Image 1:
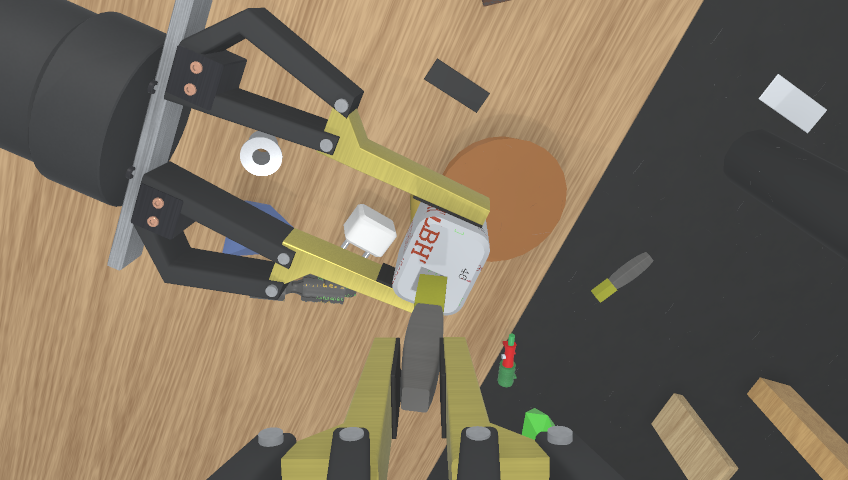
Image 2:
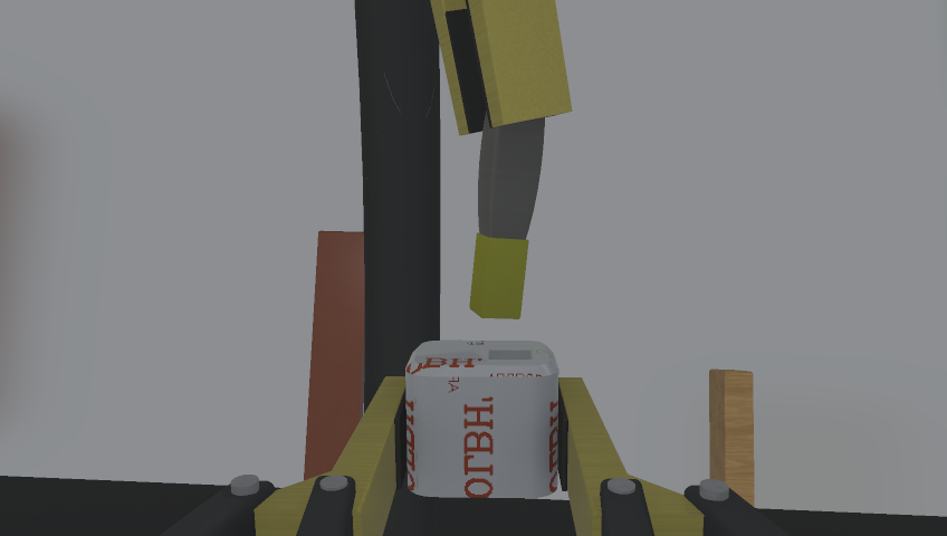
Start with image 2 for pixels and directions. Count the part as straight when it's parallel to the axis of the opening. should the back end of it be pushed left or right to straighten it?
left

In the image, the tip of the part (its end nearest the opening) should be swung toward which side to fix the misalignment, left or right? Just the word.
right

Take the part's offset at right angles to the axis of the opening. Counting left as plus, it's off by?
3.9 mm

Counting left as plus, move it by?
-3.9 mm
